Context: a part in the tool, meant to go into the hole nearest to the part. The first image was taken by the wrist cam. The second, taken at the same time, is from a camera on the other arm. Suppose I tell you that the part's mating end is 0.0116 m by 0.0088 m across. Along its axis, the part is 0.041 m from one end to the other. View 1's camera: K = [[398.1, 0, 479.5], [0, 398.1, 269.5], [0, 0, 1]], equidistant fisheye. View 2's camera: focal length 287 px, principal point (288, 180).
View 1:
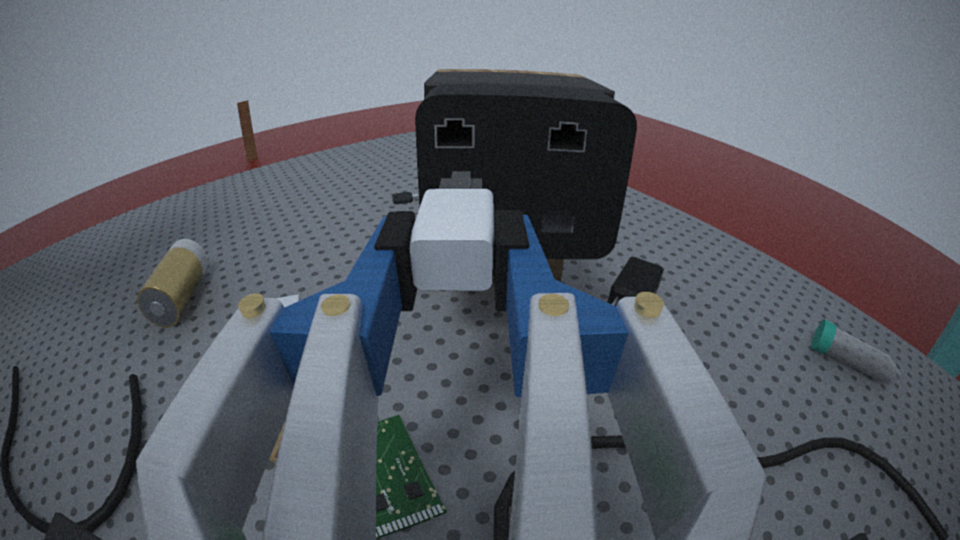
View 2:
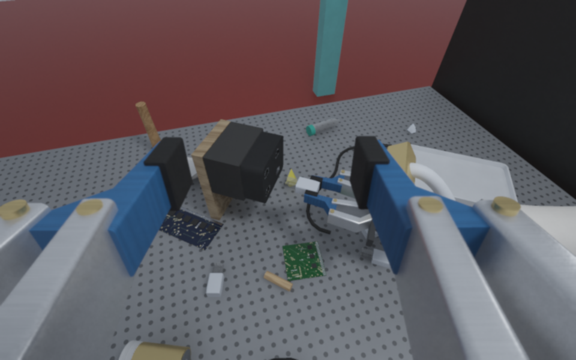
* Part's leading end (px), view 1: (462, 188)
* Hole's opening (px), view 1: (454, 136)
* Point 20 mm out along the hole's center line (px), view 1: (450, 154)
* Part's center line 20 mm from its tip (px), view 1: (457, 219)
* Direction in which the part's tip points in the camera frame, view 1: [0.01, -0.56, 0.83]
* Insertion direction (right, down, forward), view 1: [-0.01, -0.56, 0.83]
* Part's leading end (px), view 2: (285, 181)
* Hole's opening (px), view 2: (266, 173)
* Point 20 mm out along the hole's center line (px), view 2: (282, 177)
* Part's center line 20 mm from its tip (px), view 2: (301, 185)
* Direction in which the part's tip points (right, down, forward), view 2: [-0.94, -0.25, 0.21]
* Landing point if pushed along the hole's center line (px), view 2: (268, 177)
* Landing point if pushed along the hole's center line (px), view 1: (464, 163)
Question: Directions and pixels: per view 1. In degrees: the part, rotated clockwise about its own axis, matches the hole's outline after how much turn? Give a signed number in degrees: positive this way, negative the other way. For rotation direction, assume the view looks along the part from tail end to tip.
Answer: +1
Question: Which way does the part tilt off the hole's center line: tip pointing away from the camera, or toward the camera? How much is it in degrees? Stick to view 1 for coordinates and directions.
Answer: 0°
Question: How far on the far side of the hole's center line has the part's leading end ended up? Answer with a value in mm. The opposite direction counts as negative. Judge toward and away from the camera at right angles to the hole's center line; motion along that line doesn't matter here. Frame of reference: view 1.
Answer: +9.2
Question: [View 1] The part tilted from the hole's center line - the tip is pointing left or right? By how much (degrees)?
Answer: Right, 1°
